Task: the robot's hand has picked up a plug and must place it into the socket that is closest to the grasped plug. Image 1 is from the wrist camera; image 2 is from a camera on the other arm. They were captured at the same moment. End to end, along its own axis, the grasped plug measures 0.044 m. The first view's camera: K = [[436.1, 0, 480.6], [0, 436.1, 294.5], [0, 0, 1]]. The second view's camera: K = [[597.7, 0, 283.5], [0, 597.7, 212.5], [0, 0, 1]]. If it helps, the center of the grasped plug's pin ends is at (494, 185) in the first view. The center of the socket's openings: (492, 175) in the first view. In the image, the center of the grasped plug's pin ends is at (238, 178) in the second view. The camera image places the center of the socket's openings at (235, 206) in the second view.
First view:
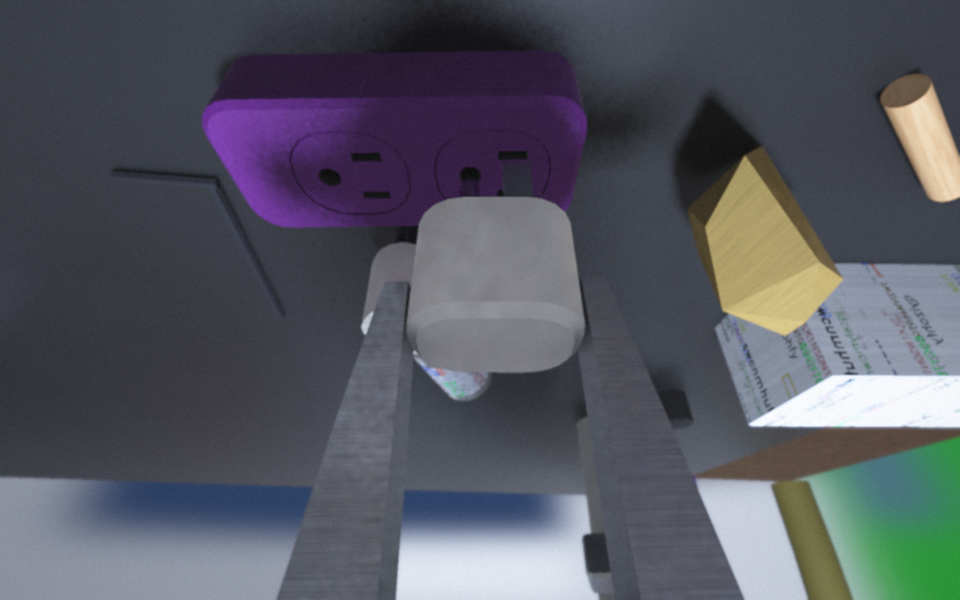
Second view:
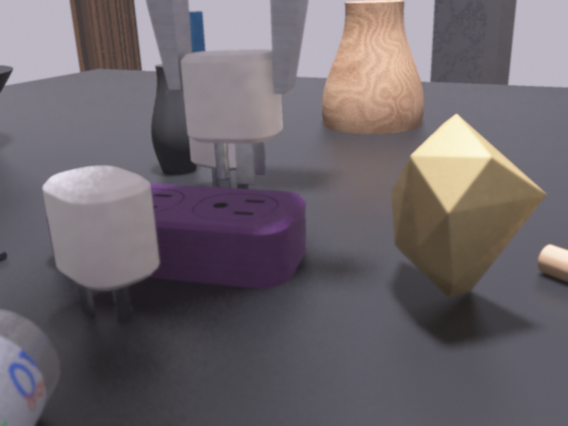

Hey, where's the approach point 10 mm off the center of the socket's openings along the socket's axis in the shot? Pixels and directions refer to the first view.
(493, 202)
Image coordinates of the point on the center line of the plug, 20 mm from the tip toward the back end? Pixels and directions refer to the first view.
(494, 248)
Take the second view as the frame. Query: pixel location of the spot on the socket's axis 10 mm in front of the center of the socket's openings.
(234, 179)
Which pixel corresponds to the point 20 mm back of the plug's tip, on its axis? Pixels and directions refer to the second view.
(234, 123)
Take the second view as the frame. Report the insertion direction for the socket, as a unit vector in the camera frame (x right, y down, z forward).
[0.03, 0.94, 0.35]
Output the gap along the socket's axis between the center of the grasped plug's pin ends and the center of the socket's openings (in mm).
9.0
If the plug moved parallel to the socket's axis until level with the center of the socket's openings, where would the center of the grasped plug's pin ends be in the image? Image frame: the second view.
(240, 202)
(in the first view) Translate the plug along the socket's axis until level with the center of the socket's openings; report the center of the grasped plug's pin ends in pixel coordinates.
(493, 161)
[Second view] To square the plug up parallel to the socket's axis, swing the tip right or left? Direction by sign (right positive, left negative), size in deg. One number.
-1
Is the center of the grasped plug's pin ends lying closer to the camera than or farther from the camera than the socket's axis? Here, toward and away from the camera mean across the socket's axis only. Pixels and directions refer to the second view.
farther
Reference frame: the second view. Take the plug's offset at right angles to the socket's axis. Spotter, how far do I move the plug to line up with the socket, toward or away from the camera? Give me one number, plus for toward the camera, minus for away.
+4.2 mm
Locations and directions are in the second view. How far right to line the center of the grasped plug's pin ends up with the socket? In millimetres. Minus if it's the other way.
-1.8
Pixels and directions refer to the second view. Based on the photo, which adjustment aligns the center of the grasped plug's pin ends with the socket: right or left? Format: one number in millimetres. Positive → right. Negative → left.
-1.8
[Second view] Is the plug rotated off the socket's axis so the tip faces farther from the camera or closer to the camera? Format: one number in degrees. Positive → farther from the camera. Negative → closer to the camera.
-1
